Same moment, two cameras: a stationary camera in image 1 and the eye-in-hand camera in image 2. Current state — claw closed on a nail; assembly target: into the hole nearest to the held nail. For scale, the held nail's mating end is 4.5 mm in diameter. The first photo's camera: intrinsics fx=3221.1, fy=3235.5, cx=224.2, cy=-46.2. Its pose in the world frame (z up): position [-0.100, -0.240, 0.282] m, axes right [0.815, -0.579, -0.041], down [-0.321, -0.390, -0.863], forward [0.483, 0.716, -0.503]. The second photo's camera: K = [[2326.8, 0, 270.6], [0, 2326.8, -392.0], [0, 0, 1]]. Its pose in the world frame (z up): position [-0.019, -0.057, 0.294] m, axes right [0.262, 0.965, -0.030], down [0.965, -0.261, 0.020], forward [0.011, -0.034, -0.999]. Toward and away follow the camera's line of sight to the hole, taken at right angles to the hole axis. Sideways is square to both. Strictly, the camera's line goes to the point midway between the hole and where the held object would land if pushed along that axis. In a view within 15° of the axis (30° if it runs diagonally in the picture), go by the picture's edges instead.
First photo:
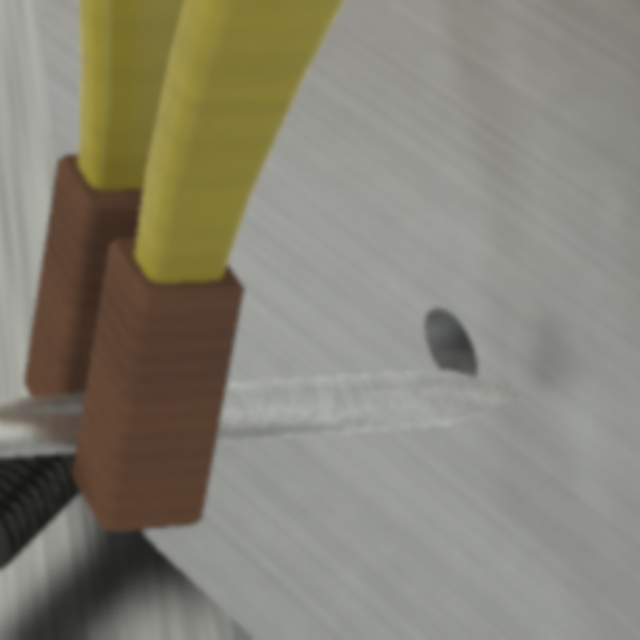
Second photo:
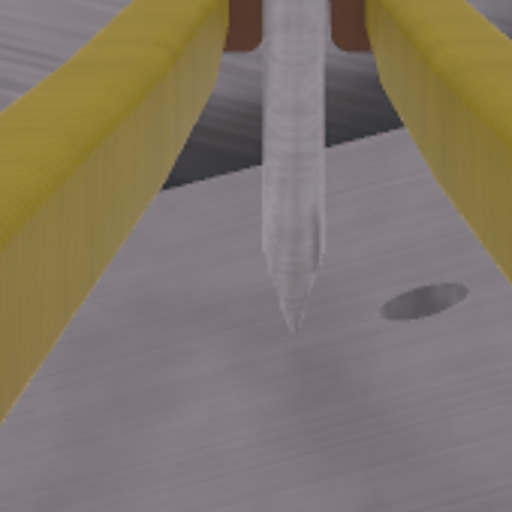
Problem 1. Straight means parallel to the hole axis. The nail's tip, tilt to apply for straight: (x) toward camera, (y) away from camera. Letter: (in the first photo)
y

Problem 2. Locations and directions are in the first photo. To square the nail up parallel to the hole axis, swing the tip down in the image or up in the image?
up

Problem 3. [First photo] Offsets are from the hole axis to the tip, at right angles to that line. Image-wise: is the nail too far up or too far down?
Too far down

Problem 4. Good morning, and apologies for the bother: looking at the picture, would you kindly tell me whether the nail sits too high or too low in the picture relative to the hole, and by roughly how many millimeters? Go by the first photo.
Too low, by 5.9 mm

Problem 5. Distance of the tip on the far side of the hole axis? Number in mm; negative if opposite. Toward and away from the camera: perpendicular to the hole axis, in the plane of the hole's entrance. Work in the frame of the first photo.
-8.5

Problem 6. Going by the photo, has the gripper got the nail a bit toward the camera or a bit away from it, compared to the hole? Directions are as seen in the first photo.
A bit toward the camera, 8.5 mm.
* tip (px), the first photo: (518, 392)
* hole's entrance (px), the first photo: (450, 346)
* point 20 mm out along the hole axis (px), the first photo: (262, 438)
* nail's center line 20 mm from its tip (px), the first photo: (298, 407)
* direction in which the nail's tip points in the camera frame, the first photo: [0.93, -0.01, 0.38]
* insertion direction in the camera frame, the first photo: [0.81, -0.32, 0.48]
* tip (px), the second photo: (293, 330)
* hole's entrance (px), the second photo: (423, 301)
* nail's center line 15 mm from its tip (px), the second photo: (293, 154)
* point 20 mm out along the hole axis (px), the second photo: (356, 55)
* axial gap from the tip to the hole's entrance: 0.9 mm
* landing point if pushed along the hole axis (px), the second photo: (296, 342)
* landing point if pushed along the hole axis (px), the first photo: (527, 387)
